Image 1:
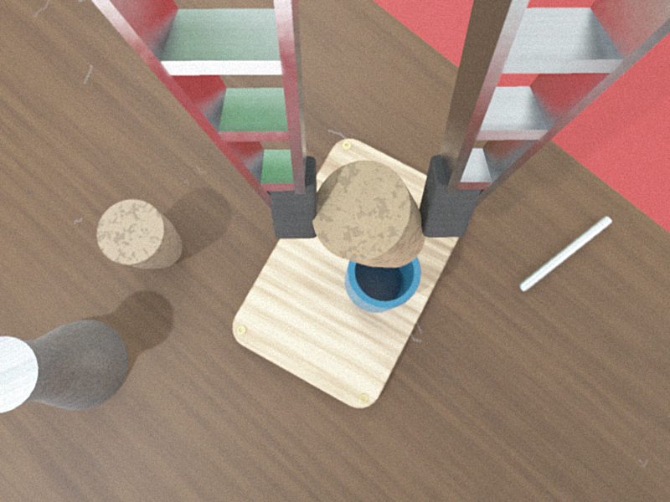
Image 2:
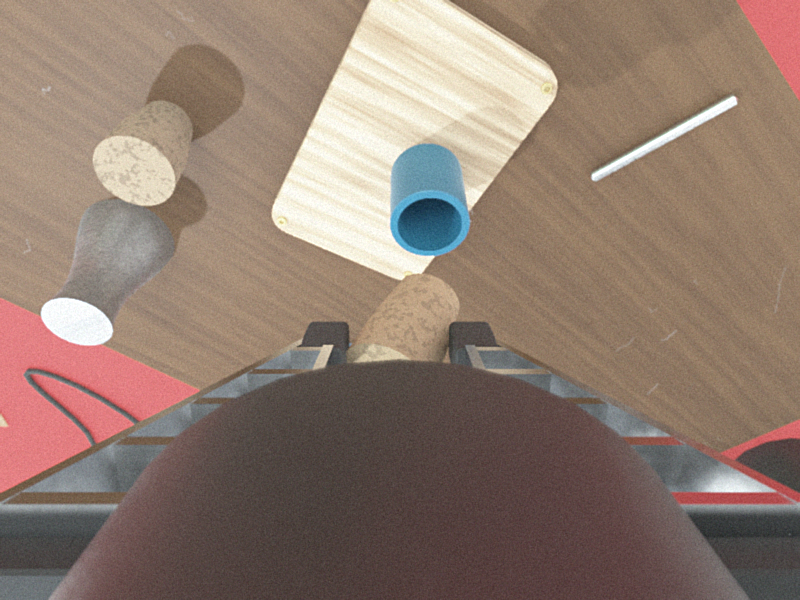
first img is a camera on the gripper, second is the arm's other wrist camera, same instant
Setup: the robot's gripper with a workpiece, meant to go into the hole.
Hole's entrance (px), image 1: (384, 271)
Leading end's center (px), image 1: (393, 235)
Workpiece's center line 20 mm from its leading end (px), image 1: (372, 220)
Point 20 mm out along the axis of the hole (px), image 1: (391, 263)
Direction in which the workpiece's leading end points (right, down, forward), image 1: [0.37, 0.16, 0.92]
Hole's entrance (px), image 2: (429, 225)
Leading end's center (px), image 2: (427, 299)
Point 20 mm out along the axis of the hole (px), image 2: (432, 261)
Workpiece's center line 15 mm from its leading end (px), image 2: (408, 334)
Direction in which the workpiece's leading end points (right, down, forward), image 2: [0.38, -0.63, 0.68]
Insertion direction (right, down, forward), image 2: [0.00, -0.68, 0.73]
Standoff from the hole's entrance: 43.0 mm
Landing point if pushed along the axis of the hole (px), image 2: (423, 214)
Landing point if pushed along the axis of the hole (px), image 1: (377, 259)
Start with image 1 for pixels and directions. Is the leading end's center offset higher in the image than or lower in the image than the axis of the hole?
Higher
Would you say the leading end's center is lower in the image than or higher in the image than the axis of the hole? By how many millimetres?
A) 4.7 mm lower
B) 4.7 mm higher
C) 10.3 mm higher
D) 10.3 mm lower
B
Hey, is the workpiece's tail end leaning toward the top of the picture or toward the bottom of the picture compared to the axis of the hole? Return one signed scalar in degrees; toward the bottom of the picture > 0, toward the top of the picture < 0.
+0.5
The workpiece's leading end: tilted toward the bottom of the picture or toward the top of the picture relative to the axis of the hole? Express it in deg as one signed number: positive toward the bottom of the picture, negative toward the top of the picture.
-0.5
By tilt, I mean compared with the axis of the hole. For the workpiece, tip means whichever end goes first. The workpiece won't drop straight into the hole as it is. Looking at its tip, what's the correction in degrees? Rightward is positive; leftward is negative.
-22.1°
